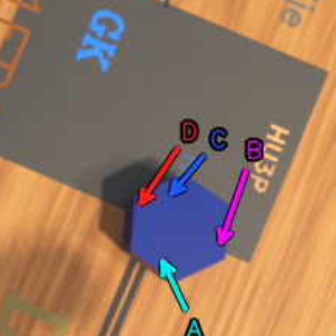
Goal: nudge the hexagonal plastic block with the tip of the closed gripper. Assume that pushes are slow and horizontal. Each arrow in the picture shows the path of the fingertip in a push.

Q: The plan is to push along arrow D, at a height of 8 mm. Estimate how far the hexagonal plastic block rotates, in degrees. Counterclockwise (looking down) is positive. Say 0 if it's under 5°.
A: 32
